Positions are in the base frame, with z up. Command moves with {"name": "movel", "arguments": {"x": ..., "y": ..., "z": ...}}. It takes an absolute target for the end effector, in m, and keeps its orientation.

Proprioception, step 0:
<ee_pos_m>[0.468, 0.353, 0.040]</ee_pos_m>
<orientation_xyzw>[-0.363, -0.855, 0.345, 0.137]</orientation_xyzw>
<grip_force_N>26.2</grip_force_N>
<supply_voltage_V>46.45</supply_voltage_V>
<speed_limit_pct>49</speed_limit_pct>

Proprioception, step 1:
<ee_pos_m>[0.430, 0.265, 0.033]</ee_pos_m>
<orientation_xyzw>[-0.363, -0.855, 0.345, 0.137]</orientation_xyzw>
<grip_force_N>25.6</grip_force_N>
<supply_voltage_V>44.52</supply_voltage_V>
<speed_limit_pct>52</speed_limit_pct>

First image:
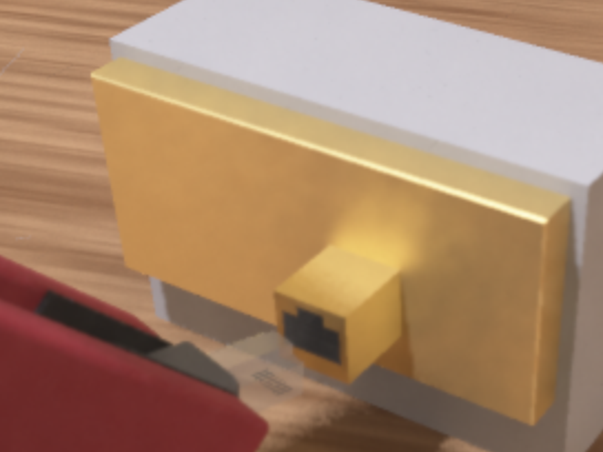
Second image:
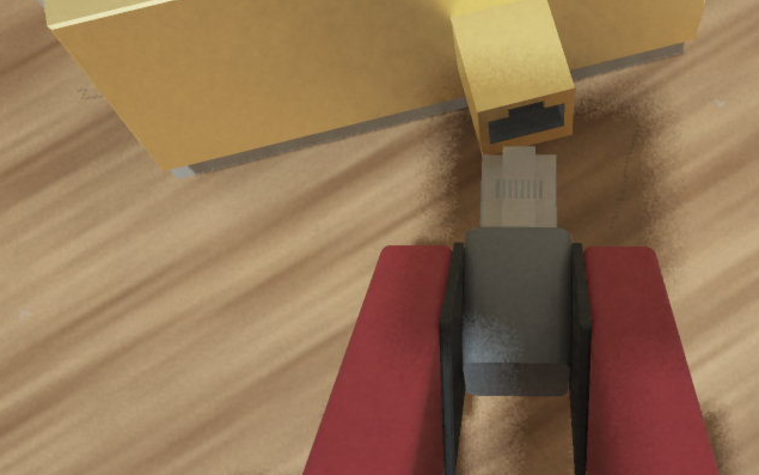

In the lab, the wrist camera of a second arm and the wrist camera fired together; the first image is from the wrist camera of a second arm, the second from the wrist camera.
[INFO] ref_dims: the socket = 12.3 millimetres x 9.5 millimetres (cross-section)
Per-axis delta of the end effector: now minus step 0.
[-0.038, -0.088, -0.007]
